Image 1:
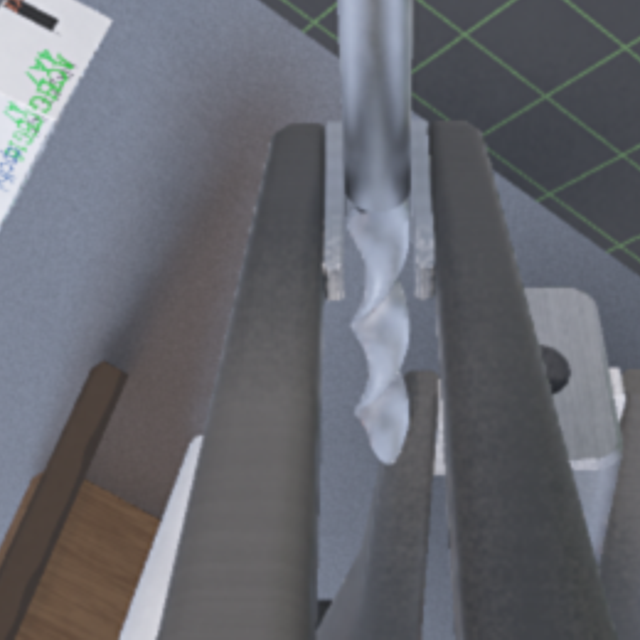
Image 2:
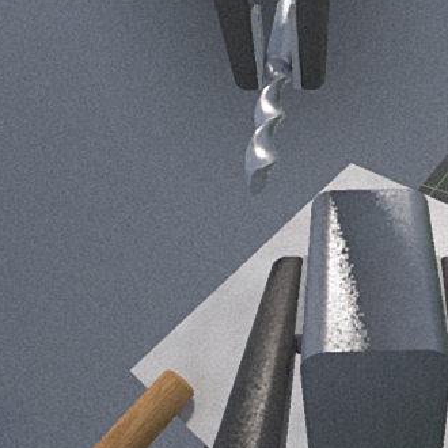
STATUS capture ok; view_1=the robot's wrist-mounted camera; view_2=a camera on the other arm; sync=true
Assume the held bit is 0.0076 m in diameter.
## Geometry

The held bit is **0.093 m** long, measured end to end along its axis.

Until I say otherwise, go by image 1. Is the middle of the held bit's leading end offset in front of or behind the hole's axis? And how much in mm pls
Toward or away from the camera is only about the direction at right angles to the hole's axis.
17.6 mm in front
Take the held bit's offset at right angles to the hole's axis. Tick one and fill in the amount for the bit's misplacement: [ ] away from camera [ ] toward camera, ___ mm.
Toward camera, 17.6 mm
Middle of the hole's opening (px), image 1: (539, 369)
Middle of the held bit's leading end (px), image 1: (382, 441)
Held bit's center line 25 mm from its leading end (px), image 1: (380, 332)
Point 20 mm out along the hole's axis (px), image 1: (549, 286)
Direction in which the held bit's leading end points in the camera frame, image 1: [0.01, 0.77, 0.64]
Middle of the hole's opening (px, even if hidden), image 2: (375, 246)
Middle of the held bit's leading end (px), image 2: (258, 181)
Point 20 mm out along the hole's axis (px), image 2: (372, 191)
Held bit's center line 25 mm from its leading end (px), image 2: (269, 118)
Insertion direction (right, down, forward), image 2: [0.03, 0.62, -0.78]
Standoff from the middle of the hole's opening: 4.6 mm
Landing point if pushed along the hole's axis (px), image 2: (256, 194)
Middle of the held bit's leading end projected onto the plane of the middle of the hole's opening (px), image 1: (382, 459)
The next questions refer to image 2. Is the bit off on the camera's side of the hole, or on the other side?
the camera's side
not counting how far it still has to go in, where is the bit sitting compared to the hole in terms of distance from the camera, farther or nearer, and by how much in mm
nearer, 12.6 mm
